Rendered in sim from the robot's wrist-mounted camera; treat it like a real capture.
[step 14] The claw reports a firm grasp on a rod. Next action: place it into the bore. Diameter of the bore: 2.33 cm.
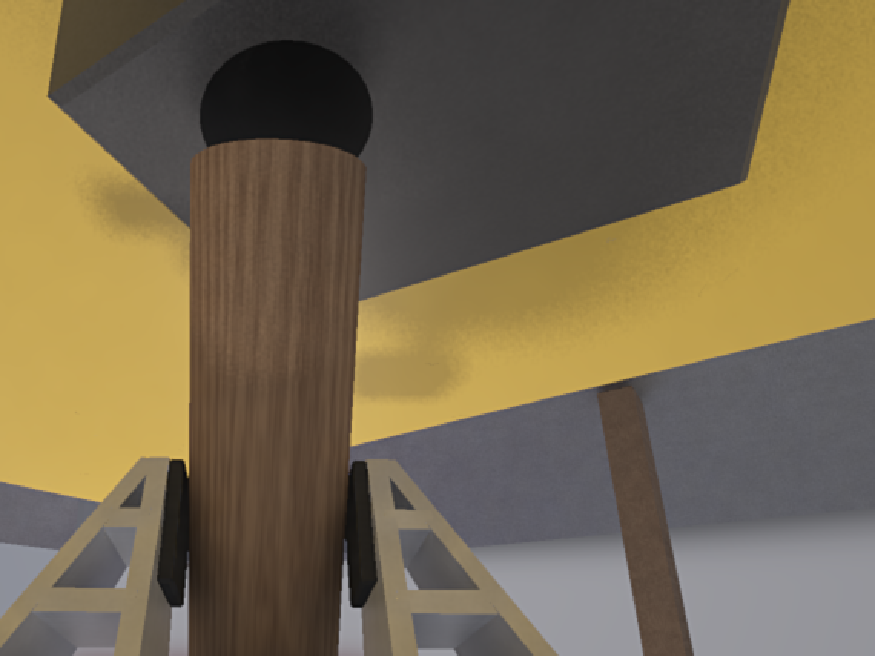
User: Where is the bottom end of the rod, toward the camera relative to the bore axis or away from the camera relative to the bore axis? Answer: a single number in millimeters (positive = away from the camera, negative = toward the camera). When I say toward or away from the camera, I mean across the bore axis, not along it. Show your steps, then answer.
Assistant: Tip at [278, 171], bore at [286, 126]
Gap along the axis ≈ 7.1 mm
Pushed straight in, it lands at [278, 129]
Its miss has a component of 3.2 px away from the camera
Scale that way ≈ 6.32 px/mm
Offset = 3.2 / 6.32 = 0.5 mm
Answer: 0.5
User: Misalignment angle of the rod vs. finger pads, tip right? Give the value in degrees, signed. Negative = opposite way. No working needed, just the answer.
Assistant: 1
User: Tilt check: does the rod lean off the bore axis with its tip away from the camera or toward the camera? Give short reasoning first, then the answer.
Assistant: If it were straight, the rod would be seen about 46° from end-on
It's seen about 74° from end-on
Its back end leans 74 - 46 = 28° away from the camera, so its tip points toward the camera
Answer: toward
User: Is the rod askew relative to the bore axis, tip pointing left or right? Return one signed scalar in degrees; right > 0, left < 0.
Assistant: 2
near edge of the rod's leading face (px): [276, 139]
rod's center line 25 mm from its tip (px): [272, 363]
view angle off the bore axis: 42°
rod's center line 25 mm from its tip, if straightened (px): [277, 339]
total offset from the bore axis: 1.1 mm
